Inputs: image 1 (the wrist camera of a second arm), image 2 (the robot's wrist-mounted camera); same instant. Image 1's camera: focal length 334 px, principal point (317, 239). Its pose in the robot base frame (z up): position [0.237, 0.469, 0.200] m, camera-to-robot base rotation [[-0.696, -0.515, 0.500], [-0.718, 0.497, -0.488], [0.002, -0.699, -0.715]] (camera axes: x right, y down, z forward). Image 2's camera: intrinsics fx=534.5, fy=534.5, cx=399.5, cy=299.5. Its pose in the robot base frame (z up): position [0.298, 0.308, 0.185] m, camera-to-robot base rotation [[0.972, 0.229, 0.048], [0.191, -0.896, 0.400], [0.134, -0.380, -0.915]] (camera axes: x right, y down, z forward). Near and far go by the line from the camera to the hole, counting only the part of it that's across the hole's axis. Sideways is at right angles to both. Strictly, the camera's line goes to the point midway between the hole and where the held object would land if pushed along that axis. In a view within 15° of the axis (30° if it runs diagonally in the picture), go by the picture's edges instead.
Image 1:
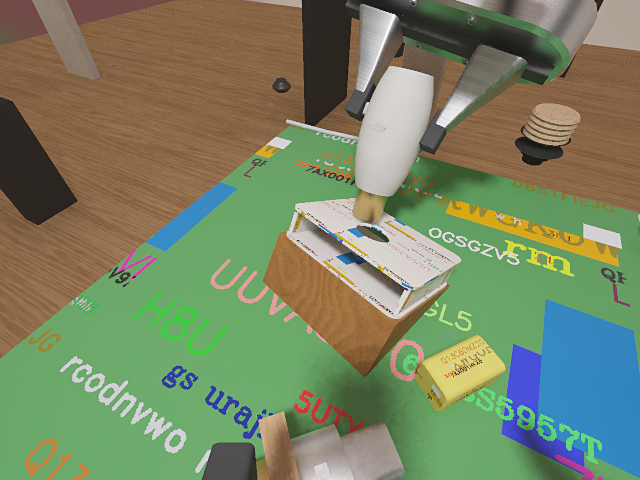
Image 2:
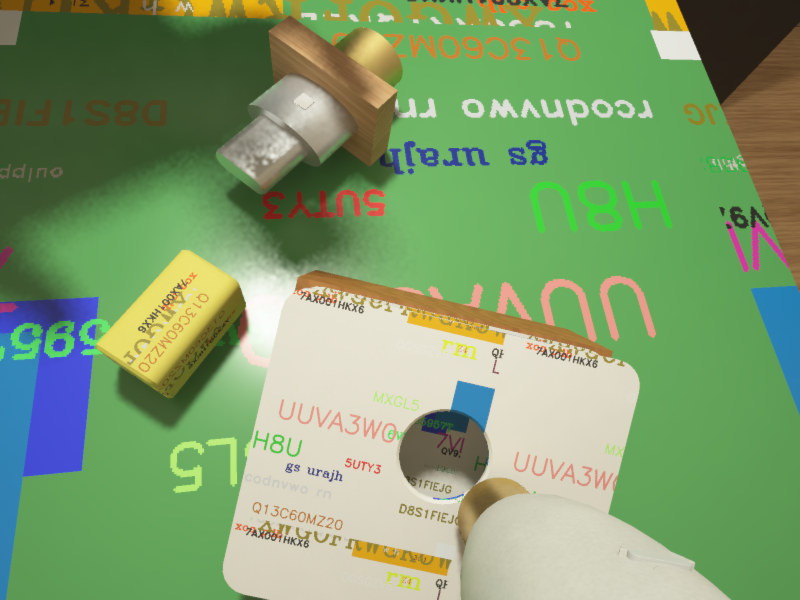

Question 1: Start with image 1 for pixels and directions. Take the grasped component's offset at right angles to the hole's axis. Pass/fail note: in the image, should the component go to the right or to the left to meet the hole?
To the right
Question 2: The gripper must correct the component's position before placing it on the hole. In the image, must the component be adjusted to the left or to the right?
To the right
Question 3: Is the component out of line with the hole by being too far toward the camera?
No
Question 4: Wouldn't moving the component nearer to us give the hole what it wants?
Yes
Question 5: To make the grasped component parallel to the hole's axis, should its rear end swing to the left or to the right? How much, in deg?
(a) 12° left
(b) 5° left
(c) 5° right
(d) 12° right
c
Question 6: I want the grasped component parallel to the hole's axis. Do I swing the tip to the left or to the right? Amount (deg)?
5° left
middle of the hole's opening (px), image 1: (373, 232)
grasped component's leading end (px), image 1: (365, 215)
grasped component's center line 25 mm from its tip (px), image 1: (376, 183)
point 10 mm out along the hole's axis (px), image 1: (379, 219)
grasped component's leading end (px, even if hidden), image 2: (495, 516)
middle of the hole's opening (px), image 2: (444, 456)
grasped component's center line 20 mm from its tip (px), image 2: (522, 552)
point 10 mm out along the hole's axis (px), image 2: (449, 470)
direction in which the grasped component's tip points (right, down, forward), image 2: [-0.12, -0.01, 0.99]
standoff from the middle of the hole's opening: 2.5 mm
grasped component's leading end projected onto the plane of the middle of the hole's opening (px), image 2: (493, 511)
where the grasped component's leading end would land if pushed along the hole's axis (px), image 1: (364, 218)
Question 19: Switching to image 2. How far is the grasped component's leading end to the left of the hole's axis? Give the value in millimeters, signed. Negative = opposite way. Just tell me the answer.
-6.1
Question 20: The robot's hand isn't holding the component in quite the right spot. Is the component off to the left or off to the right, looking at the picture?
It's off to the right.
